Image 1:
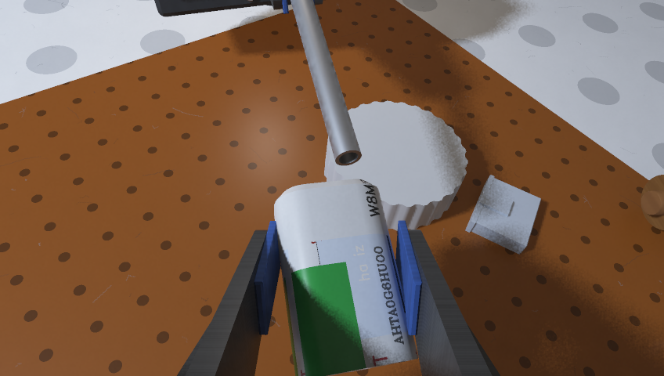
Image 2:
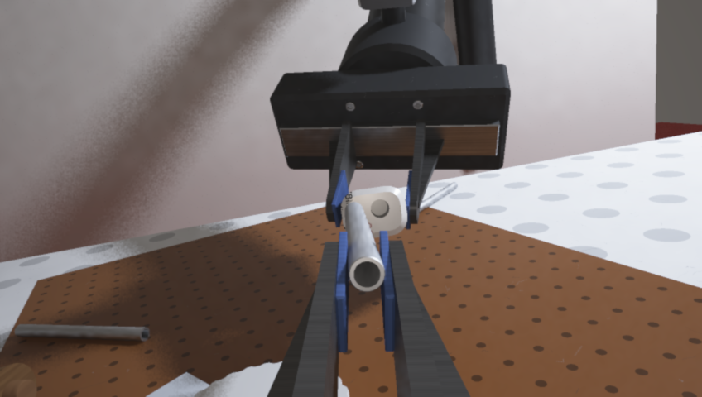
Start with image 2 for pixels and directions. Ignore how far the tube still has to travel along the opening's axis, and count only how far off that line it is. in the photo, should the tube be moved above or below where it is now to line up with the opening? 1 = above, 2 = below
1
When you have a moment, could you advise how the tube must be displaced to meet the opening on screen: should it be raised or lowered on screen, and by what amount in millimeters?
Raised, 0.7 mm
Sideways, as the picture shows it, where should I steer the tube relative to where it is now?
Further right
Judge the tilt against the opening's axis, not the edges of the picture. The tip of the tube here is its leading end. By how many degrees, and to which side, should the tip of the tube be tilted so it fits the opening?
3° to the right
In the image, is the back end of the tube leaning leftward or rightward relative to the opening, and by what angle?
Rightward, 3°
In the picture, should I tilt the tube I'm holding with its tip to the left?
No
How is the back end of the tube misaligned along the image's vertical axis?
Tilted down
